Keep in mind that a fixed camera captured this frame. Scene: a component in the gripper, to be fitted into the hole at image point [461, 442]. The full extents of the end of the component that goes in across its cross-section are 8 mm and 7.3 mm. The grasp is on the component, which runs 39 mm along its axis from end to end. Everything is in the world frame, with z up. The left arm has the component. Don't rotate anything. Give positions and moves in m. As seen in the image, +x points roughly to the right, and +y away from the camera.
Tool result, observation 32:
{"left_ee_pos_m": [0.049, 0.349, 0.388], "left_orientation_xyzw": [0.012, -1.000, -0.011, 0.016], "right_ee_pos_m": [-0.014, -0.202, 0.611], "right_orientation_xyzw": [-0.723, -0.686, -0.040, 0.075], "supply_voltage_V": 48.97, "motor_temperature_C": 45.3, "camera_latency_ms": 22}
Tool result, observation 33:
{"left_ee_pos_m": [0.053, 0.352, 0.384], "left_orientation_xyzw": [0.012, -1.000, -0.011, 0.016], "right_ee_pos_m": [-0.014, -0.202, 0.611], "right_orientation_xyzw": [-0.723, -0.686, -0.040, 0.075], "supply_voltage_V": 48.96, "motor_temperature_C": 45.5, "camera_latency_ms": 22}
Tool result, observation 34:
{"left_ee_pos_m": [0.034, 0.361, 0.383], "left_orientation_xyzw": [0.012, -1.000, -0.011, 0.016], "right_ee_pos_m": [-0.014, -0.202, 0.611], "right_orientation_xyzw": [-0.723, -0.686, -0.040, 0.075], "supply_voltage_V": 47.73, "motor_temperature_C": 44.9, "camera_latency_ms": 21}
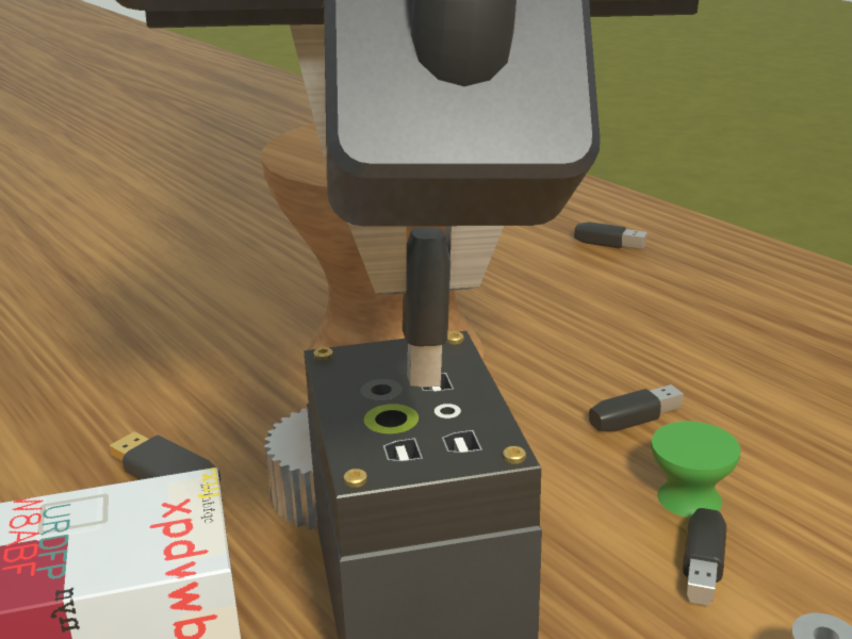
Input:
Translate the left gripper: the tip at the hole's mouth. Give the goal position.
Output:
[0.044, 0.362, 0.363]
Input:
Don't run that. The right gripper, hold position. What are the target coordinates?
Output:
[-0.014, -0.202, 0.611]
